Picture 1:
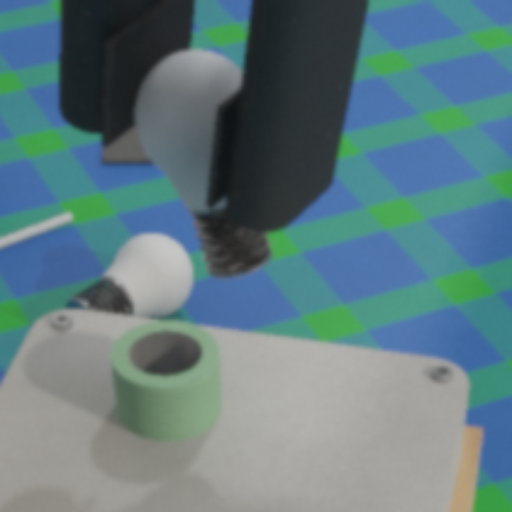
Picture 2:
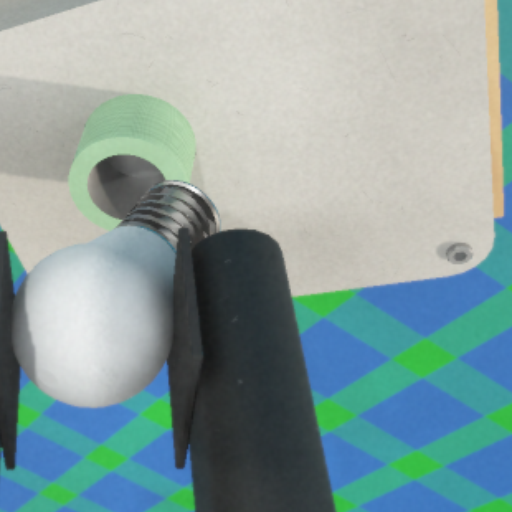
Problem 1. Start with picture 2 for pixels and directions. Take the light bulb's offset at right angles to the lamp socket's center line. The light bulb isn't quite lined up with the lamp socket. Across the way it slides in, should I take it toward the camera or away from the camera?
away
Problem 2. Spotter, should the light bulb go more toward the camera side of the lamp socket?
No
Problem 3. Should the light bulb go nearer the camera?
No
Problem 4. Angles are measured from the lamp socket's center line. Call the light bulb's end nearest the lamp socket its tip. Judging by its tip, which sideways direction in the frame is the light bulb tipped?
Right
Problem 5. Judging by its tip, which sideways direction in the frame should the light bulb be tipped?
Left
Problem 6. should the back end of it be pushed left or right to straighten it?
right
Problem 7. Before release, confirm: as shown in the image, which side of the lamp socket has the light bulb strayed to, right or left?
Right
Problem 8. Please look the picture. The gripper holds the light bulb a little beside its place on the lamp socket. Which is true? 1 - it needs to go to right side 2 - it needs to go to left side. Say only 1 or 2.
2
